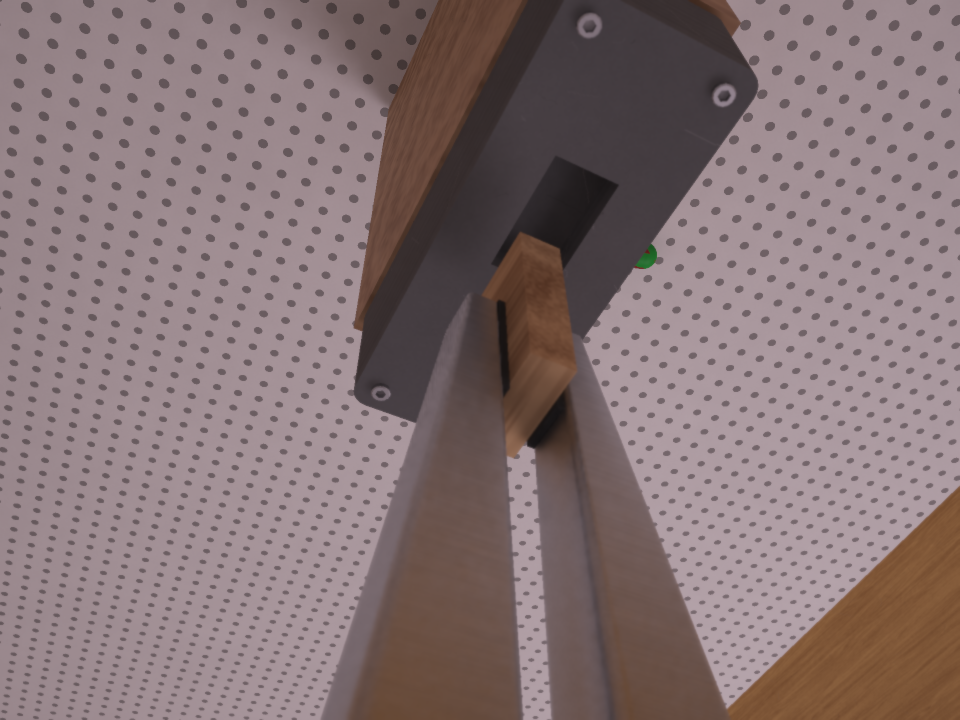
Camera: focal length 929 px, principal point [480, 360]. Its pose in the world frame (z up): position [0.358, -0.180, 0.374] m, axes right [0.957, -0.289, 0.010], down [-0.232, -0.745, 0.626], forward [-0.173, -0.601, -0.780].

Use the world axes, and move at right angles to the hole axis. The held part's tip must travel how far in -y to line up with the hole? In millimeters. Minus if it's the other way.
-3
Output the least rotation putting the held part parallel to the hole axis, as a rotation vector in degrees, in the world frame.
[0, 0, 0]
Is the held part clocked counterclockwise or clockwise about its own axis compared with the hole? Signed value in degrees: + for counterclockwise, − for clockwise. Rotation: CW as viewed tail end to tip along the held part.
0
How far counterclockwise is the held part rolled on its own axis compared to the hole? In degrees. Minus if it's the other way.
0
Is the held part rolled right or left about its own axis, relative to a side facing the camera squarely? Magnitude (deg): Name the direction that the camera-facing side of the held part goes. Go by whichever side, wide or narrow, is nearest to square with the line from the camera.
right, 31°
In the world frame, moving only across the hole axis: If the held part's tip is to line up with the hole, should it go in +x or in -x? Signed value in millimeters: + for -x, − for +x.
-9
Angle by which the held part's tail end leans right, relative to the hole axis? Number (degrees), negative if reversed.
0
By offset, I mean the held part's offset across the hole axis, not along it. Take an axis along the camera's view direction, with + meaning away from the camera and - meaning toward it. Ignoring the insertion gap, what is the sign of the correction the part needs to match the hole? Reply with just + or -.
-
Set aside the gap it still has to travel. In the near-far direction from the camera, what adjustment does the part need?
Move it nearer the camera.
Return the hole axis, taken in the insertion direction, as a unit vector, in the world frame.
[0.00, 0.00, -1.00]
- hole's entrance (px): [553, 225]
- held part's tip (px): [513, 283]
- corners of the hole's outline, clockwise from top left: [555, 155], [619, 184], [550, 289], [490, 264]
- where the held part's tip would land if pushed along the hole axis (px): [511, 252]
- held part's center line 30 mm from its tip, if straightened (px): [520, 388]
